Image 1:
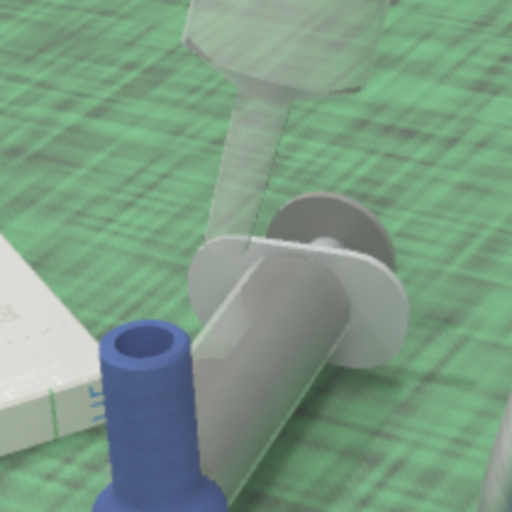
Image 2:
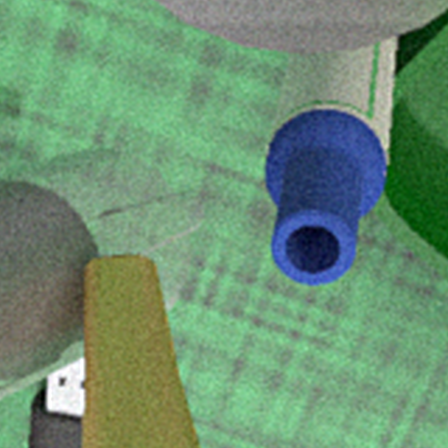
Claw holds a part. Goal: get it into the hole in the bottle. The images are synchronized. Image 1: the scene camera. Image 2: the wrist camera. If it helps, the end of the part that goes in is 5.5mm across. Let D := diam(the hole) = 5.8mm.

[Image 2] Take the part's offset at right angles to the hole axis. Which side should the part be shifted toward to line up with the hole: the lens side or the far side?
the far side
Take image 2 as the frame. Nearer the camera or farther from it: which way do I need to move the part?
Farther from it.
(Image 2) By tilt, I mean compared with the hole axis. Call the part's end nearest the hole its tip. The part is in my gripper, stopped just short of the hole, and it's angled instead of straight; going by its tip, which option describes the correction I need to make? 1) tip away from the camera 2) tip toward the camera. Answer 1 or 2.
2
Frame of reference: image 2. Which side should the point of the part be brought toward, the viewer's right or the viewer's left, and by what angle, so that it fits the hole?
The viewer's left, 19°
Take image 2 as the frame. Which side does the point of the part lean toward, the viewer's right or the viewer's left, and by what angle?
The viewer's right, 19°
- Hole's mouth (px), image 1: (144, 341)
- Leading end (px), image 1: (224, 248)
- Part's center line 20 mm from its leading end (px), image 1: (277, 51)
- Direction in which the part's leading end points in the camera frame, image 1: [-0.23, 0.88, 0.41]
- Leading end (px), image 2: (184, 211)
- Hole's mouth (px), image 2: (312, 249)
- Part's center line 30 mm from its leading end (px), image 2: (47, 262)
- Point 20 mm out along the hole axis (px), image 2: (298, 340)
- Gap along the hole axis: 3.1 mm
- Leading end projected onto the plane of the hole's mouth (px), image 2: (188, 199)
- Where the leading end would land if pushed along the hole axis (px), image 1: (226, 275)
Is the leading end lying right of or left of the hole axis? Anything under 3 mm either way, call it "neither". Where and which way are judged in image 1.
Right
